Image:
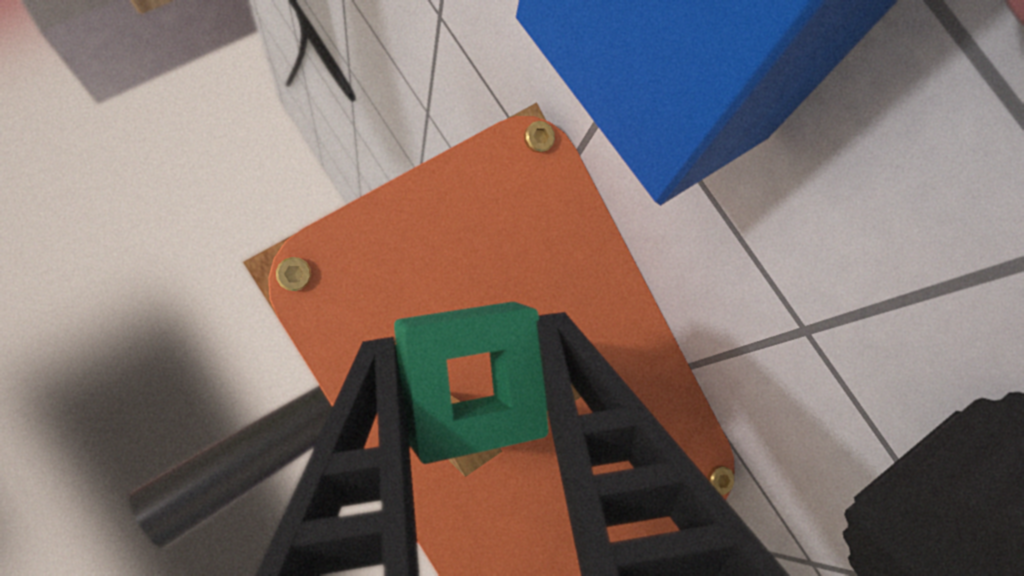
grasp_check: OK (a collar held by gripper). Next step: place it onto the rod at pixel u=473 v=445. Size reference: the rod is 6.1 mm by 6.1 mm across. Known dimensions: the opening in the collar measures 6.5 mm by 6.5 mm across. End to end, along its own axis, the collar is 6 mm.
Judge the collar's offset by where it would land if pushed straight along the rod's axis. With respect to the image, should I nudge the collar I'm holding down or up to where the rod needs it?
down
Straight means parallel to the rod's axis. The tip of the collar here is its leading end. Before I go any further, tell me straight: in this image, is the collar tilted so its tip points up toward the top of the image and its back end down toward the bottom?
Yes
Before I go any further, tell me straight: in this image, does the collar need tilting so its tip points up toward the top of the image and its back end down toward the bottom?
No
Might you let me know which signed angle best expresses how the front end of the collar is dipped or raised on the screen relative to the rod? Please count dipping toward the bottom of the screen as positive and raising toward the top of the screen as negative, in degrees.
-6°
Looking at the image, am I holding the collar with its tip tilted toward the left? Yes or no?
Yes
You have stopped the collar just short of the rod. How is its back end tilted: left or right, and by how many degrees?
Right, 2°
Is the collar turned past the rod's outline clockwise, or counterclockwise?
clockwise
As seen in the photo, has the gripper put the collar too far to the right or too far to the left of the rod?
It has put it too far to the left.
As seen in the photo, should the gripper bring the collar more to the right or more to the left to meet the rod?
It should bring it more to the right.
